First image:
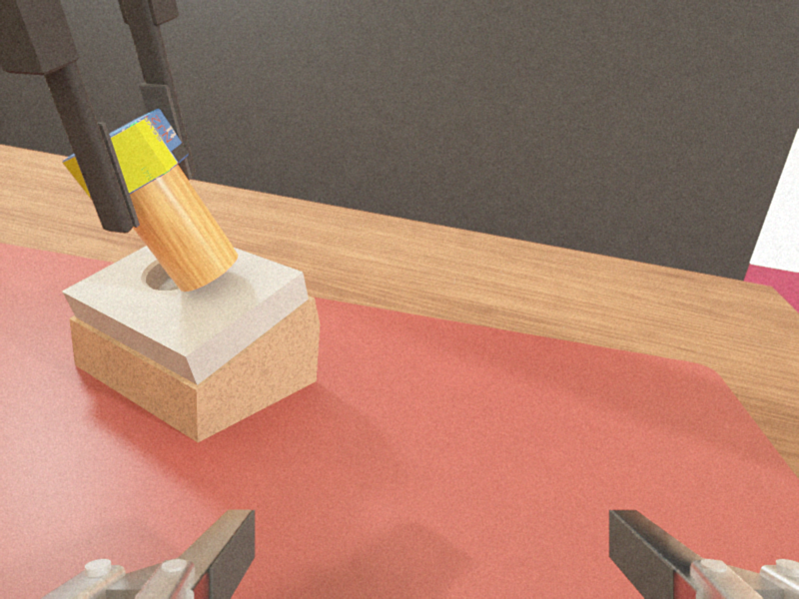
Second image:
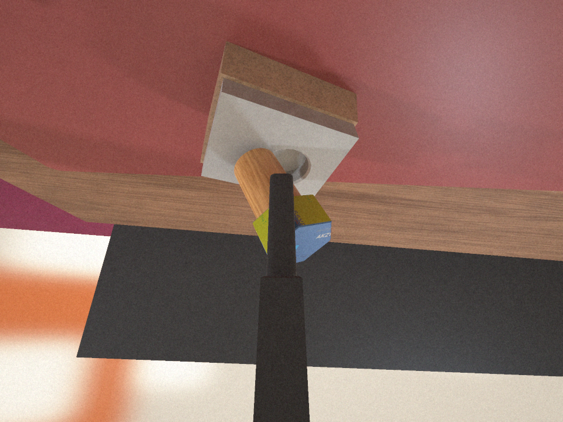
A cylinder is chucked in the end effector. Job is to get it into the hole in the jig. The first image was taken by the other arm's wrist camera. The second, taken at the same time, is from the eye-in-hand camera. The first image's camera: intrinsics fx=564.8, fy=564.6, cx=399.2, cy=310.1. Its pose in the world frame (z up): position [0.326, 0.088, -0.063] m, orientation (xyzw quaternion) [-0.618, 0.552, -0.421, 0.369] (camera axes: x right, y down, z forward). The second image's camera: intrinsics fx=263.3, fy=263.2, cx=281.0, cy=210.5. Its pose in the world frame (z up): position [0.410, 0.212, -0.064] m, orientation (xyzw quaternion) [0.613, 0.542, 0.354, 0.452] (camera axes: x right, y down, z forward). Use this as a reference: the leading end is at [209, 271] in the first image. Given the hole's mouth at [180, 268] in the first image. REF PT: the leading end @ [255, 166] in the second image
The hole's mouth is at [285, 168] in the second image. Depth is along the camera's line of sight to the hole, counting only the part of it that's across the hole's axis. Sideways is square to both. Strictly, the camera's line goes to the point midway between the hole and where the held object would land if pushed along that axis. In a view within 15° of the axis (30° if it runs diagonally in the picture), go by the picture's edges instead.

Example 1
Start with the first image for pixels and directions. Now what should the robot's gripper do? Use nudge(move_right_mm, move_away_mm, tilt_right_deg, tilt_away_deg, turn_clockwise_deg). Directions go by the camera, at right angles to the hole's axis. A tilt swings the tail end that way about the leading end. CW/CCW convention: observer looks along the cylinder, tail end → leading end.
nudge(-10.7, 18.5, 16, -14, 0)
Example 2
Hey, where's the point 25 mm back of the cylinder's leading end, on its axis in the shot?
[173, 221]
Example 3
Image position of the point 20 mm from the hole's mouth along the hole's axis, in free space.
[166, 229]
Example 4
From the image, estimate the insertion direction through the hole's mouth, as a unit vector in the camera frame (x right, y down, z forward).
[0.07, 0.79, 0.60]
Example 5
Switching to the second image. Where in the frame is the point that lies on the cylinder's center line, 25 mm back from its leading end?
[271, 194]
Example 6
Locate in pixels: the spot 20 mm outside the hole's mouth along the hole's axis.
[288, 191]
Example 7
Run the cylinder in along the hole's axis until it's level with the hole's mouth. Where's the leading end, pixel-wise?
[255, 160]
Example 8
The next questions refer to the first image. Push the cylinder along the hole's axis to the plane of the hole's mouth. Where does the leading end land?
[212, 281]
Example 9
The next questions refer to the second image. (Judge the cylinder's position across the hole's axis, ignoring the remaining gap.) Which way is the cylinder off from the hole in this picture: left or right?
left
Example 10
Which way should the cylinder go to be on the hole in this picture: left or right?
right
